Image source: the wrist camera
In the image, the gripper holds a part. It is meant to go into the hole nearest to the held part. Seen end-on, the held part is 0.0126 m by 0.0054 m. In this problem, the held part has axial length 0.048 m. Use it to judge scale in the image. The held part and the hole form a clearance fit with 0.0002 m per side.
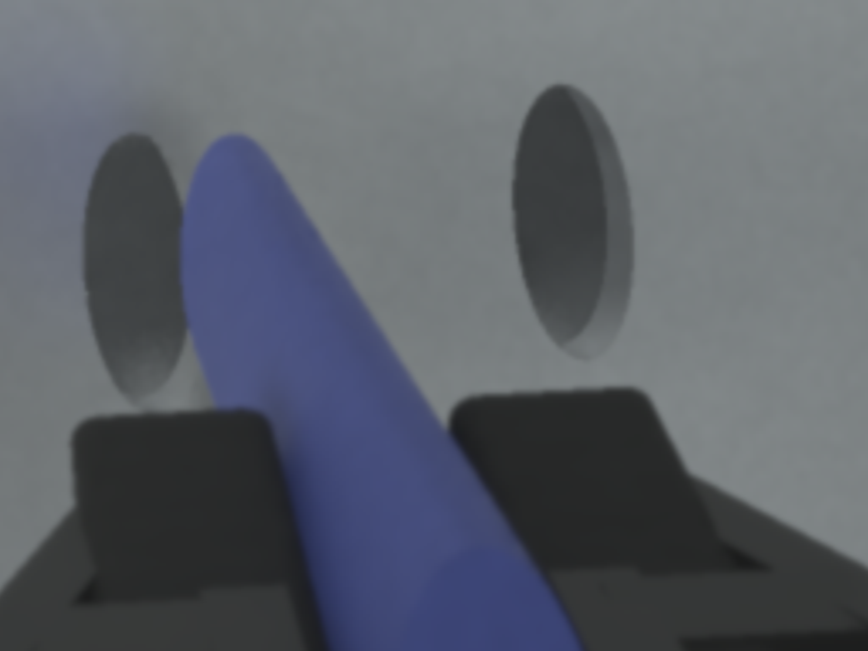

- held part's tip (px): [244, 278]
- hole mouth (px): [145, 273]
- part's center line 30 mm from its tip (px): [367, 532]
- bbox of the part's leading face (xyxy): [181, 136, 307, 420]
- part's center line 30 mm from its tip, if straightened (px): [516, 513]
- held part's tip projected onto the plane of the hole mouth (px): [201, 241]

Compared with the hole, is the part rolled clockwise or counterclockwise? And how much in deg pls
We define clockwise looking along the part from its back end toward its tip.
clockwise, 1°

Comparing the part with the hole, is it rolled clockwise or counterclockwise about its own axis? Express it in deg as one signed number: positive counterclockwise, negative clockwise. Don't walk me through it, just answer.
-1

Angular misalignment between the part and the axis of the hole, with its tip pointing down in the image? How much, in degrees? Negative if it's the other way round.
-1

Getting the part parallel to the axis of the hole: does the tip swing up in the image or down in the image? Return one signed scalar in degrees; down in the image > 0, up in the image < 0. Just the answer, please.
1

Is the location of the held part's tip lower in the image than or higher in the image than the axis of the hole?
higher

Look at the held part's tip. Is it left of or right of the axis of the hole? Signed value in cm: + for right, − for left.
0.27
